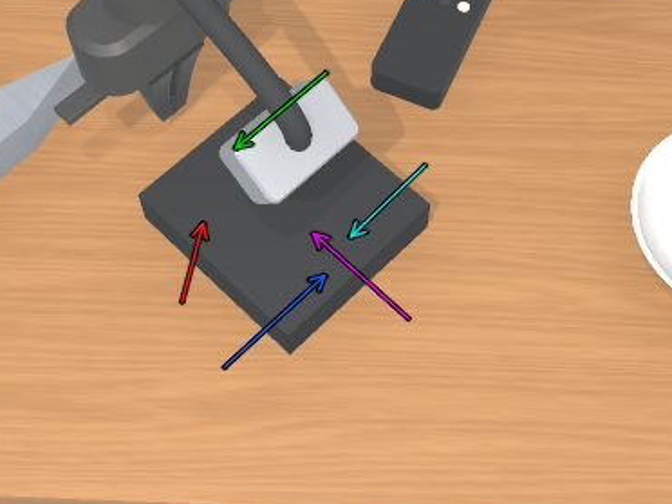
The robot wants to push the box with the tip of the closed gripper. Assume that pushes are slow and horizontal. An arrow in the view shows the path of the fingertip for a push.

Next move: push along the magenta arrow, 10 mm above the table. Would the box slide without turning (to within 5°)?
Yes.
